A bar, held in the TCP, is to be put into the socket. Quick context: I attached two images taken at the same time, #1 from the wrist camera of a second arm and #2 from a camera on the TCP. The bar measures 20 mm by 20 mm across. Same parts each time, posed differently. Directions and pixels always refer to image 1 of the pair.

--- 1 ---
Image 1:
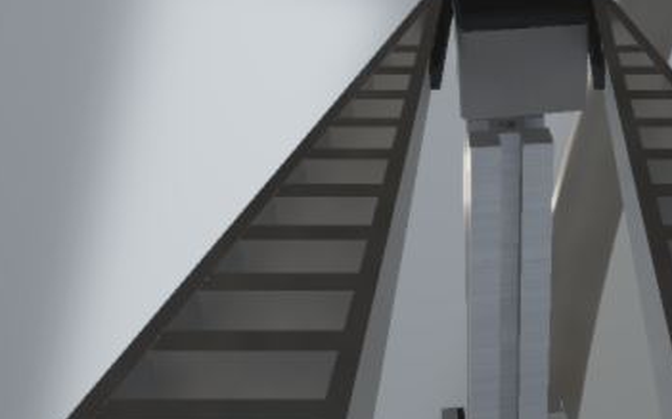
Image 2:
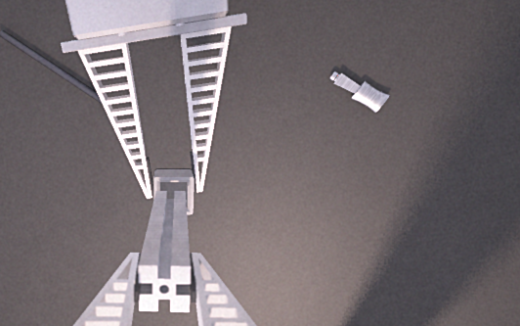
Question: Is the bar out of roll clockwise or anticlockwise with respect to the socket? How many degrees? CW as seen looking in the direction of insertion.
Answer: 0°
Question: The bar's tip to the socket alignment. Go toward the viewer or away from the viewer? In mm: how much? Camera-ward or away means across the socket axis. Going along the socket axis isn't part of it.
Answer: Toward, 1.9 mm
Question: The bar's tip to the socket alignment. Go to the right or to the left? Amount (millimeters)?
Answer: Right, 2.6 mm
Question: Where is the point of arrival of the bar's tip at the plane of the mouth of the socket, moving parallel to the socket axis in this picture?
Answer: [506, 80]

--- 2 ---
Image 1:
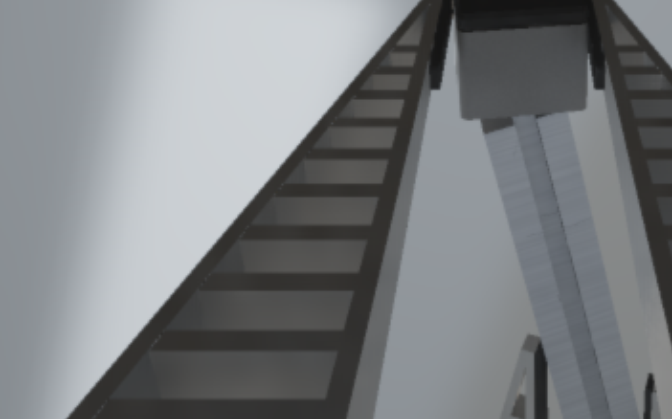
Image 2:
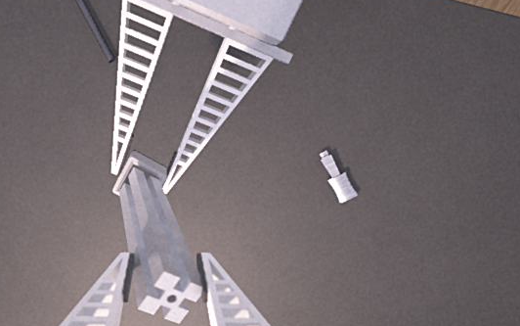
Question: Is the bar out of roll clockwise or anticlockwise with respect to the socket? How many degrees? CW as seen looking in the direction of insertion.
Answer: Clockwise, 2°
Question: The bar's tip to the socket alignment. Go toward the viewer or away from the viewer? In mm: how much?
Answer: 0.0 mm
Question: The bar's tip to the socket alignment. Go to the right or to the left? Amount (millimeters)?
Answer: Left, 0.2 mm
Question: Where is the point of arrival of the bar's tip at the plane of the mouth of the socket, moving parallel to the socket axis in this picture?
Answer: [517, 83]

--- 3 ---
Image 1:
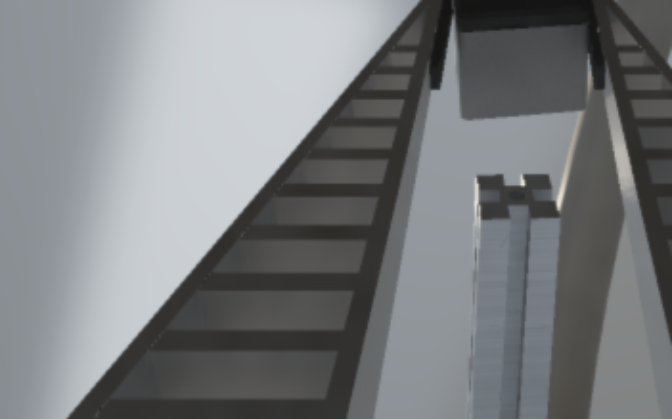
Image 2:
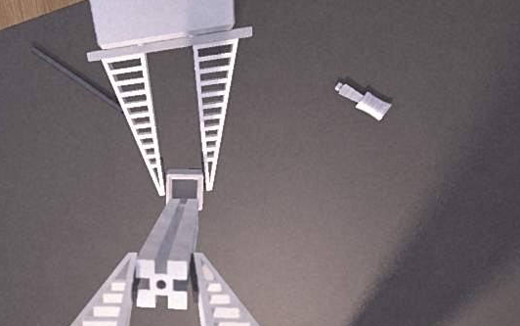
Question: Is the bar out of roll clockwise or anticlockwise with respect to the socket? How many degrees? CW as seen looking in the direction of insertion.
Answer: Anticlockwise, 2°
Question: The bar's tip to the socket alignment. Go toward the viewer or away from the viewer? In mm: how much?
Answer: Toward, 5.0 mm
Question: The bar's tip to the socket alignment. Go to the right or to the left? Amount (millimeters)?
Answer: Right, 0.6 mm
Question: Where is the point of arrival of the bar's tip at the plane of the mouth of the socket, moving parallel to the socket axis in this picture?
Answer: [514, 73]

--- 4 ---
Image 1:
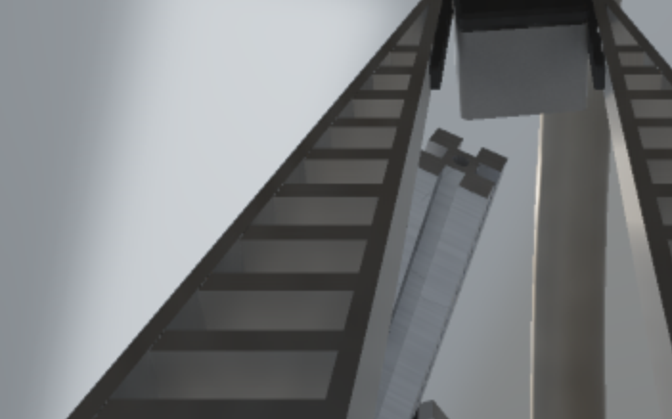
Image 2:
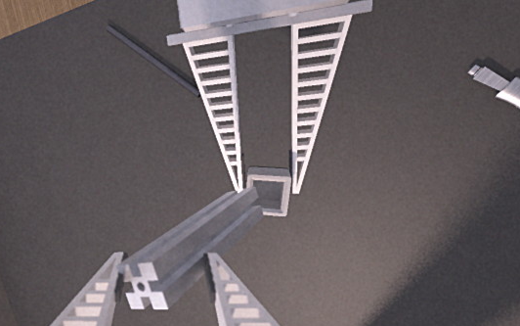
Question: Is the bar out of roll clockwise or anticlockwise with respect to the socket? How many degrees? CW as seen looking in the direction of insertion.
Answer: Anticlockwise, 22°
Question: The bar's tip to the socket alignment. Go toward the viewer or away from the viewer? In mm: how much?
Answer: Away, 1.1 mm
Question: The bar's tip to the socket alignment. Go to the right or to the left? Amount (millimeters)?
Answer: Right, 14.2 mm
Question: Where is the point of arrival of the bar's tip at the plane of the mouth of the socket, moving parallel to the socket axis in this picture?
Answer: [458, 88]

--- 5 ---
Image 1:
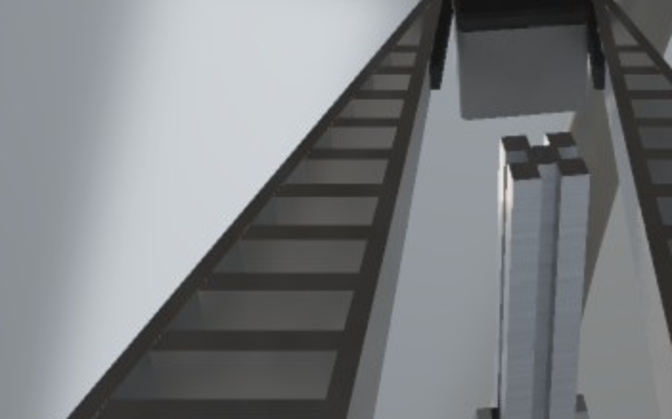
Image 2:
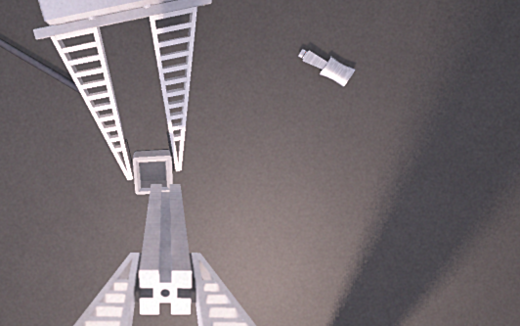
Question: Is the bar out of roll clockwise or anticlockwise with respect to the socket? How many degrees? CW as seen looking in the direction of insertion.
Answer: Clockwise, 3°
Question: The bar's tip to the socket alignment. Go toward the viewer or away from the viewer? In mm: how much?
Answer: Toward, 9.9 mm
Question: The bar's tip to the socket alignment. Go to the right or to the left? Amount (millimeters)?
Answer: Left, 6.4 mm
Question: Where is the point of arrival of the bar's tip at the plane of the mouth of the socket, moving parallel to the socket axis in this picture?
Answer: [542, 64]
